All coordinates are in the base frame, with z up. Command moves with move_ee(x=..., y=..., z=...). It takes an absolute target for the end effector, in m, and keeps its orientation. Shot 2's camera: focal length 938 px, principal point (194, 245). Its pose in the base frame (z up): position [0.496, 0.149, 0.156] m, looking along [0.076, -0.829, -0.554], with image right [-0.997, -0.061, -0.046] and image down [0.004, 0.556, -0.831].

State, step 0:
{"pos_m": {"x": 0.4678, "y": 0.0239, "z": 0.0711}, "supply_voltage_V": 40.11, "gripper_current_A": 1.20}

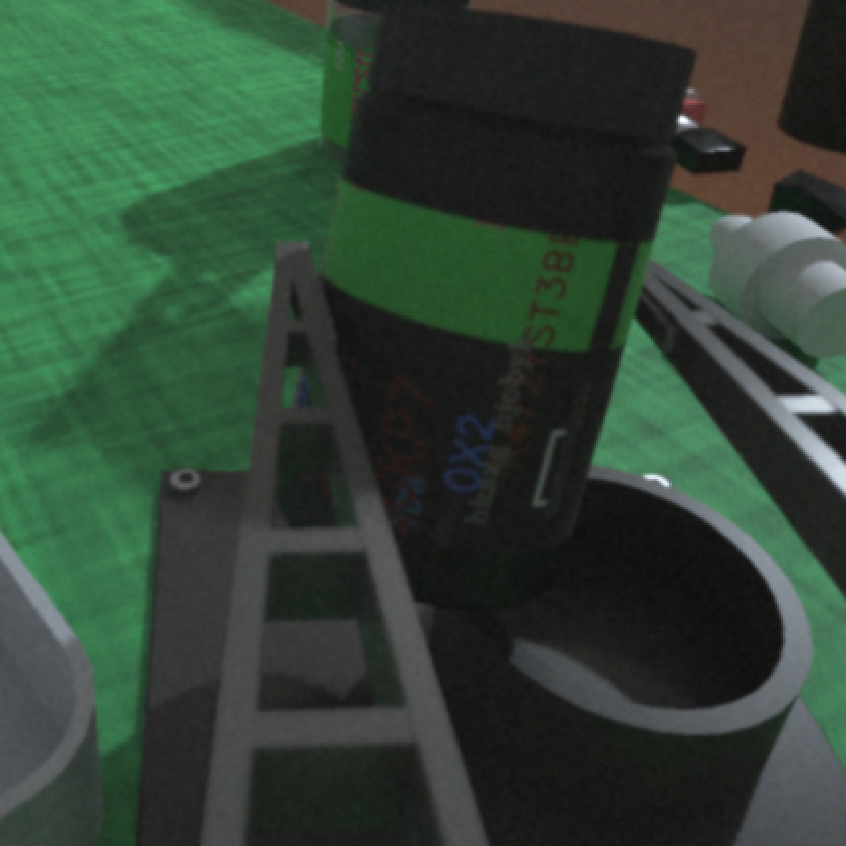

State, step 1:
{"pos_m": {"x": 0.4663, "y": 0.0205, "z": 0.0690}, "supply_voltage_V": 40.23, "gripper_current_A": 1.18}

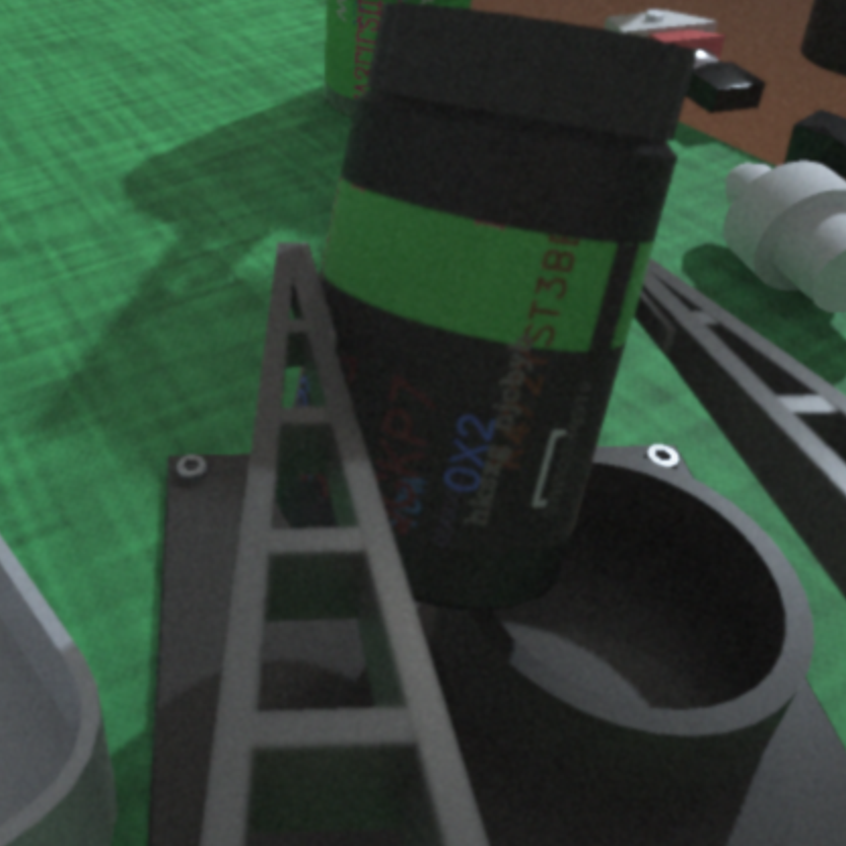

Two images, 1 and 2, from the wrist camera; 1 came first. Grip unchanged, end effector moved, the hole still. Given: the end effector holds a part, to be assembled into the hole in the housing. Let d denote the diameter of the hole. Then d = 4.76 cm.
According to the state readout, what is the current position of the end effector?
{"x": 0.4663, "y": 0.0205, "z": 0.0690}
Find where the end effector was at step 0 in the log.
{"x": 0.4678, "y": 0.0239, "z": 0.0711}
